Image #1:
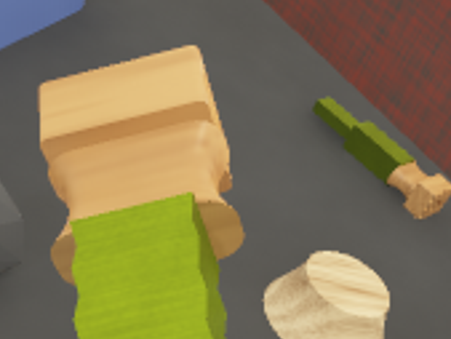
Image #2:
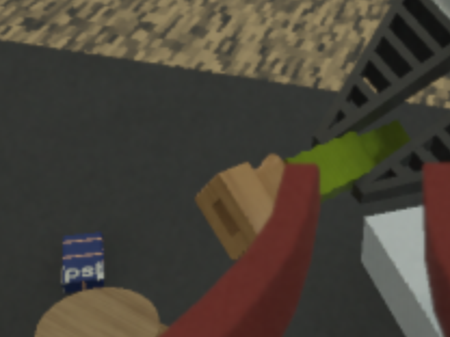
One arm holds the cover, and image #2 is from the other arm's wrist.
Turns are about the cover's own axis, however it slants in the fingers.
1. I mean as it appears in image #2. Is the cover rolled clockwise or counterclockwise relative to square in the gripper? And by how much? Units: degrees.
Clockwise, 10°
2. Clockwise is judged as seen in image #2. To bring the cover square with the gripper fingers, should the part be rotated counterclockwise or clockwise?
Counterclockwise
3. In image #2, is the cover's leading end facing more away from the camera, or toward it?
Toward
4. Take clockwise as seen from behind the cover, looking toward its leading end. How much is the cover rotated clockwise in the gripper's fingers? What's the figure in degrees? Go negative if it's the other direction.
-10
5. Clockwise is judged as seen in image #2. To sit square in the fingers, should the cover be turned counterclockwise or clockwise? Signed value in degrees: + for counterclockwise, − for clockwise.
10
